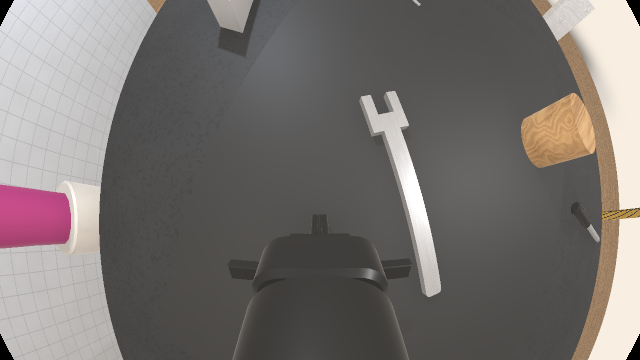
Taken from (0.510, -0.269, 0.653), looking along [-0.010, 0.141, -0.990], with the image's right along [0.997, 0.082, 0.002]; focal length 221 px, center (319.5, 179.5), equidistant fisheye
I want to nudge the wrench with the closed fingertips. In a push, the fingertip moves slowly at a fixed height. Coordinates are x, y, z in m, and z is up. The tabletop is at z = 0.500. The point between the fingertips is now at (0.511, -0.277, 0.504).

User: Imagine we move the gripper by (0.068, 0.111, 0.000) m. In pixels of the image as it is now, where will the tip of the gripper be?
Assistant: (412, 88)

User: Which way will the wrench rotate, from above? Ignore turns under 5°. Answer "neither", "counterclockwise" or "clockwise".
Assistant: clockwise

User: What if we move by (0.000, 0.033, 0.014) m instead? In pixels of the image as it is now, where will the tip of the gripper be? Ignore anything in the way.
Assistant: (324, 170)

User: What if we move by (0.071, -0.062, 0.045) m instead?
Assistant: (434, 335)
